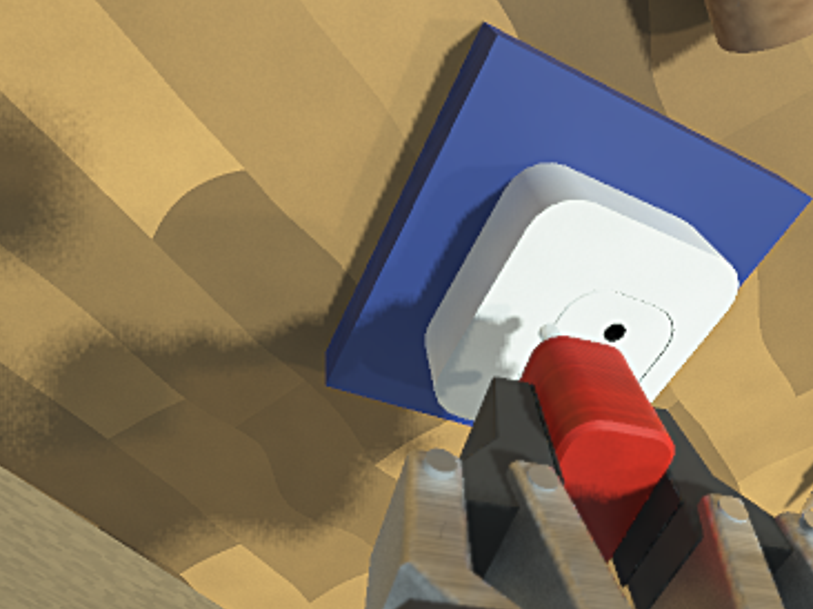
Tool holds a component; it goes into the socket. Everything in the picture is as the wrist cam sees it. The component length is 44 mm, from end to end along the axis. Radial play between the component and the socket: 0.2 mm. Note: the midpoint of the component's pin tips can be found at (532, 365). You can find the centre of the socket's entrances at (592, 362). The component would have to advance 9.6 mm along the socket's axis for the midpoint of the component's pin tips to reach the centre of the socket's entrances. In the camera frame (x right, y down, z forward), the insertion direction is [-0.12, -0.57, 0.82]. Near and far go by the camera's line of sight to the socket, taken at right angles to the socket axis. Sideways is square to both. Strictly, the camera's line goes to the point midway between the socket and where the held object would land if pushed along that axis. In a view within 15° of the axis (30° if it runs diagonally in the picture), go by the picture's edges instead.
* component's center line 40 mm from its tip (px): (578, 498)
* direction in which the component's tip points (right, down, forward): [-0.06, -0.52, 0.85]
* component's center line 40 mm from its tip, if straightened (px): (590, 506)
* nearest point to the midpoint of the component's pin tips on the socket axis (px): (606, 387)
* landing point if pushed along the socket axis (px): (522, 340)

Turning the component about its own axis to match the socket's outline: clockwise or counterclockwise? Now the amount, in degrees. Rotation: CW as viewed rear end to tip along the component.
clockwise, 9.8°

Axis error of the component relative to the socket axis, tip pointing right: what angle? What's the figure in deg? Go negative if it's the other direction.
1.6

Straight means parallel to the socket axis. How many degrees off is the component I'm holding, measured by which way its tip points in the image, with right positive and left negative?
1.6°

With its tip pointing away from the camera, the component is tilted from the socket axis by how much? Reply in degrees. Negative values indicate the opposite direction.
4.5

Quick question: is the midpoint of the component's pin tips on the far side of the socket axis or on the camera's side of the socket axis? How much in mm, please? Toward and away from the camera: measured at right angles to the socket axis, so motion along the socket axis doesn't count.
camera's side, 15 mm

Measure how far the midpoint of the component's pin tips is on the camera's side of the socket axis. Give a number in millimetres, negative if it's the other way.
15
